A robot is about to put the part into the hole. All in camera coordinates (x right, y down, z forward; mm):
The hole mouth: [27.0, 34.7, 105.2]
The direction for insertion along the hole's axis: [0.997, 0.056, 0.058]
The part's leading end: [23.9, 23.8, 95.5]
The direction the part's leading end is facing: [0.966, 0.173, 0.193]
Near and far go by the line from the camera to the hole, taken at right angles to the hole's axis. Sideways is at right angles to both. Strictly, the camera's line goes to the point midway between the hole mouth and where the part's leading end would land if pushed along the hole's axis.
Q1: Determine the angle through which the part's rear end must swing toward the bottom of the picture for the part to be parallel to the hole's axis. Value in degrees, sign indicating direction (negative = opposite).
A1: 4
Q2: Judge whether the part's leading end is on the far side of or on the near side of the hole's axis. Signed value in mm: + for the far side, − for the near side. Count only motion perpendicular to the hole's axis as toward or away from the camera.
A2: -12.0
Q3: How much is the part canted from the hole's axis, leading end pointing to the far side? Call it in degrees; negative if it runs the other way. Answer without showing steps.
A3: 9
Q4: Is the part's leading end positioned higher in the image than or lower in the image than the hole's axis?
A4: higher
